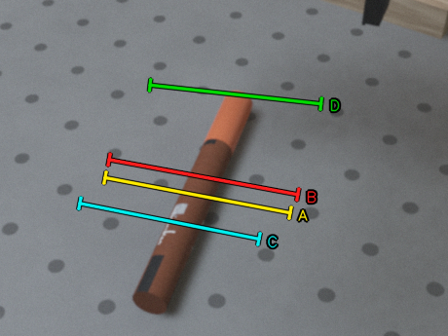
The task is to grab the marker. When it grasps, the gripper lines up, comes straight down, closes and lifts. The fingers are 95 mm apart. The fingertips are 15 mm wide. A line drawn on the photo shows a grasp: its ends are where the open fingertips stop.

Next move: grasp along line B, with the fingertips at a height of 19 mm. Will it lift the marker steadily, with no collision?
No
